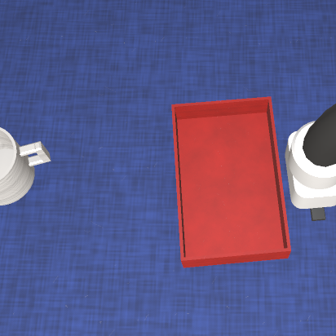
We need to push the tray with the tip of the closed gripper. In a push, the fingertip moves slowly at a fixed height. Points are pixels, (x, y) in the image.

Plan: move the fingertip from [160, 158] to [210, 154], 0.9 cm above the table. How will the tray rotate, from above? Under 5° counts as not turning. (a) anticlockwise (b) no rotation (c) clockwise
c

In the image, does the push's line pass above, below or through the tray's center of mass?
Above it

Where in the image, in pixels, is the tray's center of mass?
[228, 181]
